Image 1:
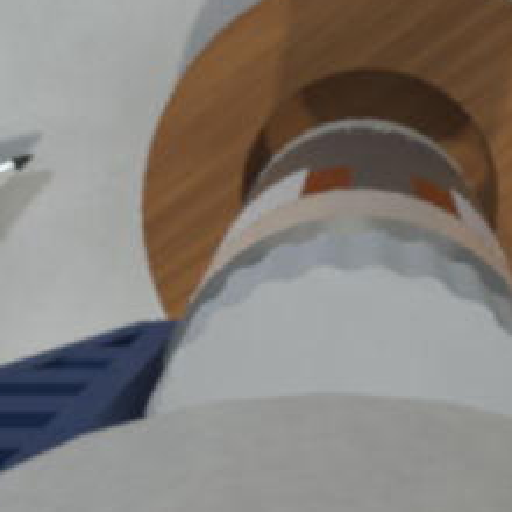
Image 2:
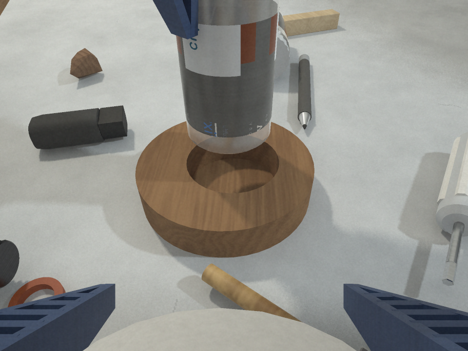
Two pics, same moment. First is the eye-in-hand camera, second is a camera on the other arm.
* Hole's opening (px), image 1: (369, 197)
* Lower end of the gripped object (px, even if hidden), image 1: (362, 236)
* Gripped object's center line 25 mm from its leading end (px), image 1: (361, 279)
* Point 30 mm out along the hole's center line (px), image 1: (369, 238)
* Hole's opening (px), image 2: (232, 160)
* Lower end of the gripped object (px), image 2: (229, 130)
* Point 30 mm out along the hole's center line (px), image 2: (231, 111)
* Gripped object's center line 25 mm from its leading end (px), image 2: (228, 85)
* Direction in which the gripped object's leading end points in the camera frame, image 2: [0.01, 0.74, 0.67]
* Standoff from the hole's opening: 17 mm
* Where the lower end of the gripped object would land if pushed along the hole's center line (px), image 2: (229, 157)
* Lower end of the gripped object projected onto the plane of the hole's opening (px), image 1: (363, 212)
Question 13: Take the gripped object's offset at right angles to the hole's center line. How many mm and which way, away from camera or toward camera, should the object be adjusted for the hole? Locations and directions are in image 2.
3 mm toward the camera.
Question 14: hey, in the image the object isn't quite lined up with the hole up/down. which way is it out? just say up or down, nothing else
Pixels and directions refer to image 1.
down
